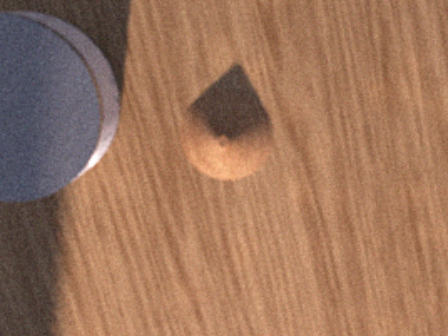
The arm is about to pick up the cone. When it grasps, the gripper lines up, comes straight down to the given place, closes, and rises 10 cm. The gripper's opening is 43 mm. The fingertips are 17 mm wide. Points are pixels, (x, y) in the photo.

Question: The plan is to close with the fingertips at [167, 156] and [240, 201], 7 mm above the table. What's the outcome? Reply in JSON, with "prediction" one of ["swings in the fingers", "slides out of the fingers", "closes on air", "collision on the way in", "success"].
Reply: {"prediction": "closes on air"}
